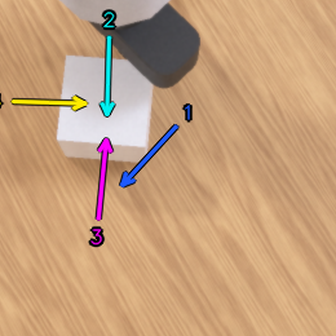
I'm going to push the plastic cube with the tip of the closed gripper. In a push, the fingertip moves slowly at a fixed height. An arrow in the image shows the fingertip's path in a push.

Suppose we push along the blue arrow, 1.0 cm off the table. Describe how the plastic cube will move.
It slides, and turns clockwise by about 30° (seen from above).
